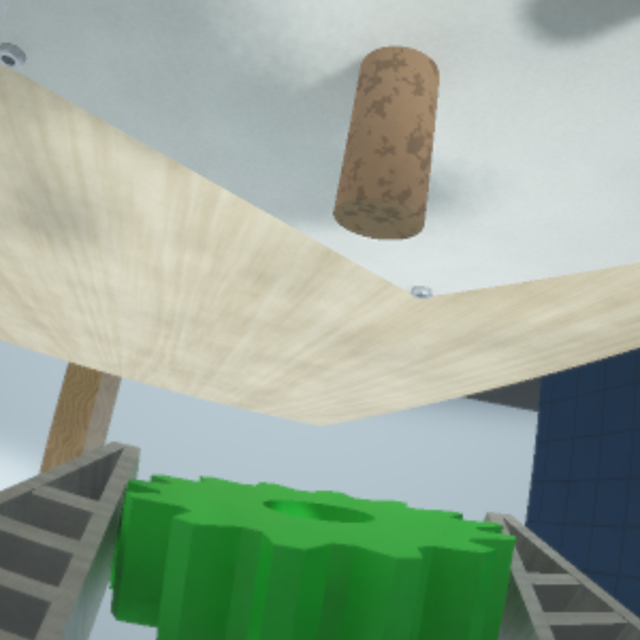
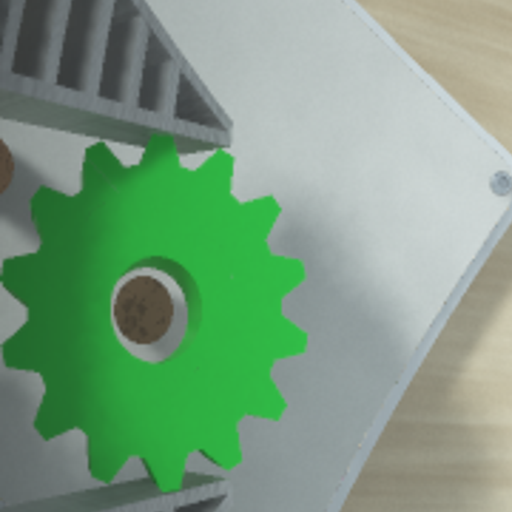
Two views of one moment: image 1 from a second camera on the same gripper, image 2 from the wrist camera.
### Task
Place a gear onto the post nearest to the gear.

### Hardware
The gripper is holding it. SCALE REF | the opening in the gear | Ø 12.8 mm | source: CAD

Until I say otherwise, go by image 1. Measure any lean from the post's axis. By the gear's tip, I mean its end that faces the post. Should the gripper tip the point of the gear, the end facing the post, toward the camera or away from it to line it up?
Away from it
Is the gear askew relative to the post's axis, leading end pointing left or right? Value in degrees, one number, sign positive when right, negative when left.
-2
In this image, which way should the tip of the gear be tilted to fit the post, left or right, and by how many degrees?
Right, 2 degrees
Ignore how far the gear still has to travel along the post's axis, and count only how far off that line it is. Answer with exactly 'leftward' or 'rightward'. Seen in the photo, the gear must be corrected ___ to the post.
rightward
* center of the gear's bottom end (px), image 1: x=318, y=511
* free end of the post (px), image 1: x=378, y=220
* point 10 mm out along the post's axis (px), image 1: x=366, y=293
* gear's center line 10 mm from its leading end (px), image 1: x=306, y=593
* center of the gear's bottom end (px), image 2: x=146, y=315
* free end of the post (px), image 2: x=143, y=310
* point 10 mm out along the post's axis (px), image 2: x=142, y=309
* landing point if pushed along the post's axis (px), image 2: x=148, y=315
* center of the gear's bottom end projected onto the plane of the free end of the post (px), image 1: x=370, y=221
